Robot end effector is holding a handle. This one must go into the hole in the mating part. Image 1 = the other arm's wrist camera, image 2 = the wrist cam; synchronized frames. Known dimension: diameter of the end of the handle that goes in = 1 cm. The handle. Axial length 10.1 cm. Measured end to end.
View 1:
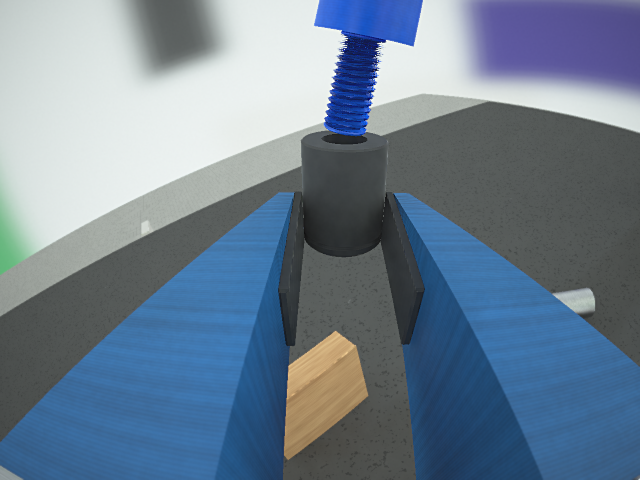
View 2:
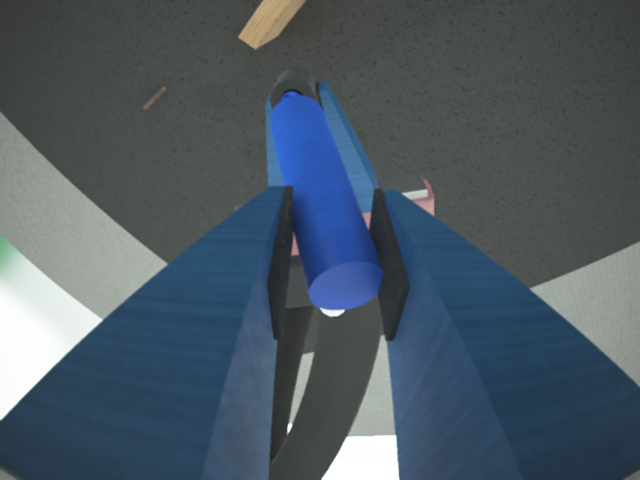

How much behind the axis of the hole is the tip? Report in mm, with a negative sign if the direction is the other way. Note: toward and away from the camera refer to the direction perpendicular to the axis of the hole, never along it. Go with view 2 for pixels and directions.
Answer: -0.1
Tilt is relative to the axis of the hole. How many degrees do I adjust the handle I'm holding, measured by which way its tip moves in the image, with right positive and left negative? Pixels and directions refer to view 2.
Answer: 11°
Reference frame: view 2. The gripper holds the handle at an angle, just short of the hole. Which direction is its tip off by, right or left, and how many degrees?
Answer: Left, 11 degrees
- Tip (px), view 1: (344, 129)
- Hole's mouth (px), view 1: (344, 138)
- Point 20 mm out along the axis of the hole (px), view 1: (345, 50)
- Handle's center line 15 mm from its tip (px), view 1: (357, 64)
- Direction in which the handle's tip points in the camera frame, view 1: [-0.17, 0.79, 0.59]
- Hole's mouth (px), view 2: (292, 100)
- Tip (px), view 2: (291, 101)
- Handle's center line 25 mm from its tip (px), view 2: (298, 124)
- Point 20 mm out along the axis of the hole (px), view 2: (287, 115)
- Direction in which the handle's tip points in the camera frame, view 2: [-0.20, -0.69, 0.69]
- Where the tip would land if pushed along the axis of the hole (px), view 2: (291, 99)
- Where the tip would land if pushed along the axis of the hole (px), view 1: (344, 138)
